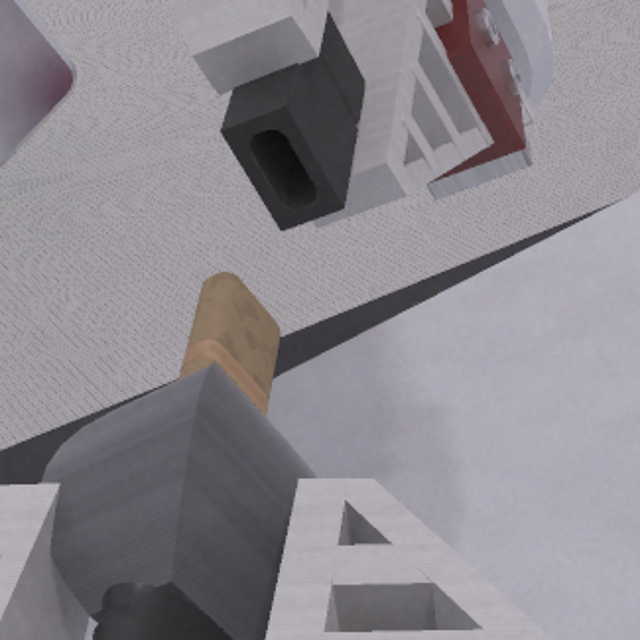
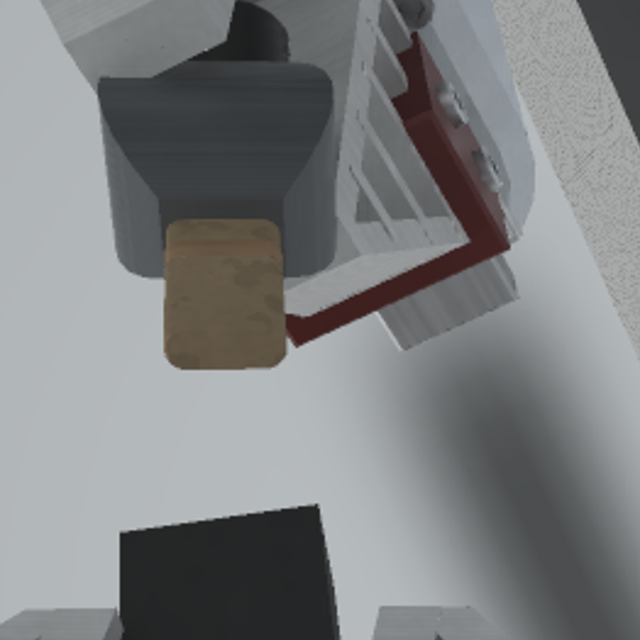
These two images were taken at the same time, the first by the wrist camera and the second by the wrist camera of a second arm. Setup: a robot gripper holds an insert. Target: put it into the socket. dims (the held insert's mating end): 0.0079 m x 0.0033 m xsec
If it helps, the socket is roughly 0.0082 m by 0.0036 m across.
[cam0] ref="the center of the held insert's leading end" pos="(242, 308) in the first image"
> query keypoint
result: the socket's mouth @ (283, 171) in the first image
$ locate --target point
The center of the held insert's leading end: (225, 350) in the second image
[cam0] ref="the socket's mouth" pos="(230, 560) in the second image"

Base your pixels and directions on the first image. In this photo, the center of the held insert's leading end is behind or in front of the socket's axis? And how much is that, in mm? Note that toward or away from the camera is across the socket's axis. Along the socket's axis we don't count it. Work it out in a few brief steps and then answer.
The first image: tip at (242, 308), socket at (283, 171)
The second image: tip at (225, 350), socket at (230, 560)
Let g be the gap along the axis, d the offset away from the first image's camera, and s the offset to the right in the first image
s ≈ -0.6 mm
In the first image it looks 11.5 mm out along the axis: 0.52 g + 0.85 d = 11.5
In the second image it looks 0.5 mm across the axis (right is positive): 0.67 d + 0.74 s = 0.5
Solving: g = 19.8 mm, d = 1.4 mm
So: 1.4 mm behind

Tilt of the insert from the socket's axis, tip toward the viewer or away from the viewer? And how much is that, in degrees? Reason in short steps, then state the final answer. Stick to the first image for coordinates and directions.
If it were straight, the insert would be seen about 37° from end-on
It's seen about 38° from end-on
Its tail end leans 38 - 37 = 1° away from the viewer, so its tip points toward the viewer
So: 1 degree toward

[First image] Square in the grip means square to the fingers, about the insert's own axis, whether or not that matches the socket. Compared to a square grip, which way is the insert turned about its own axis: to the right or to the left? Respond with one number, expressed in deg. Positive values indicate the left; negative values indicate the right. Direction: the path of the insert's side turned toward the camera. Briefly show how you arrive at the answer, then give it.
Across its tip, its midline runs from (212, 273) to (271, 341)
Square in the fingers, that would run from (235, 267) to (249, 346)
So it's rolled about 28° to the left
So: +28

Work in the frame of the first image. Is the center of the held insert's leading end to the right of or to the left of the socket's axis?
left

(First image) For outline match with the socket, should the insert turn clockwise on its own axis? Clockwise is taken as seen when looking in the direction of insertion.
yes

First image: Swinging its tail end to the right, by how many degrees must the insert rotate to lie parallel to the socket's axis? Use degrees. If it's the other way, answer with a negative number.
-1

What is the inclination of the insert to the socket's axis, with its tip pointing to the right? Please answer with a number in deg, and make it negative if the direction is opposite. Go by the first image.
-1
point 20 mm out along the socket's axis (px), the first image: (252, 299)
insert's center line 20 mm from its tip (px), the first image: (206, 478)
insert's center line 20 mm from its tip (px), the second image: (222, 195)
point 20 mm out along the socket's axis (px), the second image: (218, 364)
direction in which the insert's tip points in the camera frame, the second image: [0.18, 0.68, -0.71]
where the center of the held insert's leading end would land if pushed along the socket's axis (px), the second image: (238, 540)
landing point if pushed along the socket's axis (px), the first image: (273, 182)
